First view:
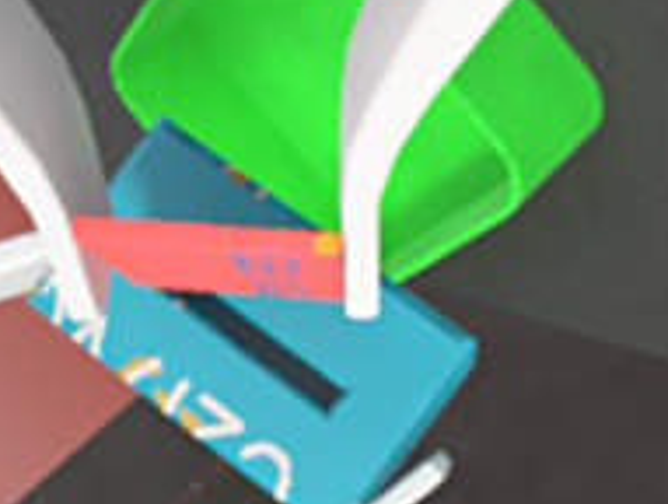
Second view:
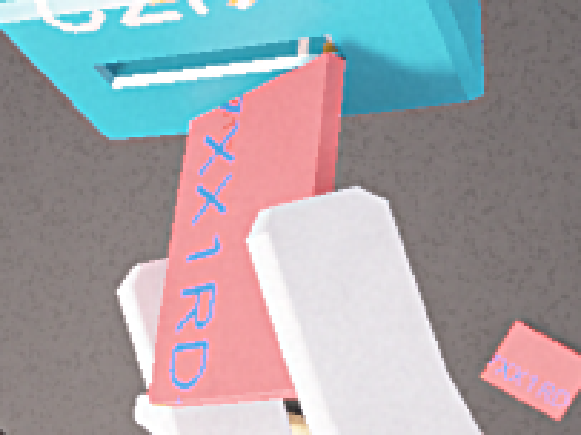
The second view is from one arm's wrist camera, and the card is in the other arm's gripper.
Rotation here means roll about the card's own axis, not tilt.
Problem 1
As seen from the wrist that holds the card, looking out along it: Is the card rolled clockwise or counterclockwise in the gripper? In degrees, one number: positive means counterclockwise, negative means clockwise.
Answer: -5
